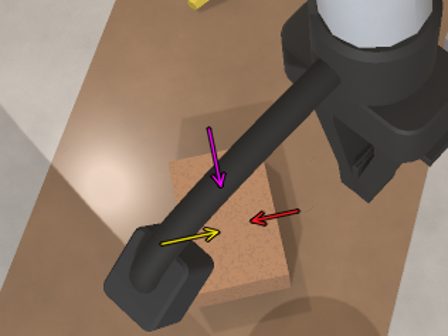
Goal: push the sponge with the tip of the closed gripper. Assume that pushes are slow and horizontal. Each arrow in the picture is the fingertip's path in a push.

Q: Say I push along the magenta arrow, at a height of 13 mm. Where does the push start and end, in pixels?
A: From (208, 128) to (220, 185)

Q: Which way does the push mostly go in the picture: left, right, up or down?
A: down

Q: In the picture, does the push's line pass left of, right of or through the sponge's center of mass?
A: Through it

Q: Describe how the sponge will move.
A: It slides along with almost no turn.
